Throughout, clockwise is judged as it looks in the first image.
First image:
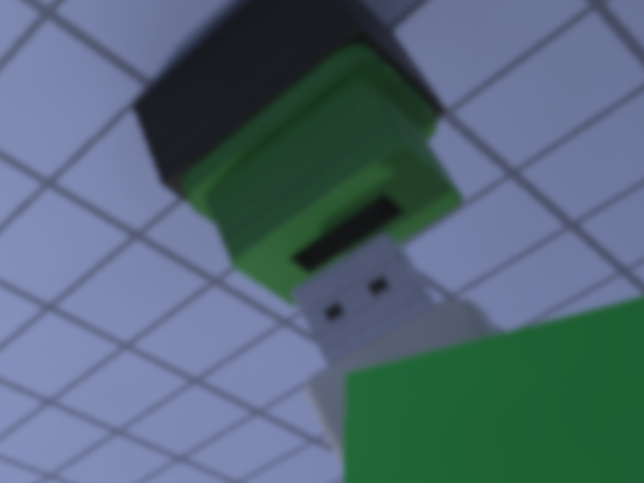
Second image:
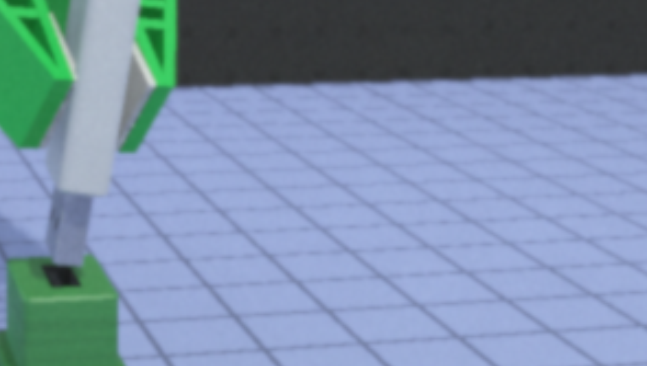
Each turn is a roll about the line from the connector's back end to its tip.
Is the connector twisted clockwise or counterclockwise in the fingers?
Clockwise
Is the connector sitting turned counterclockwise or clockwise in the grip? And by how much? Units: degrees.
19.8° clockwise
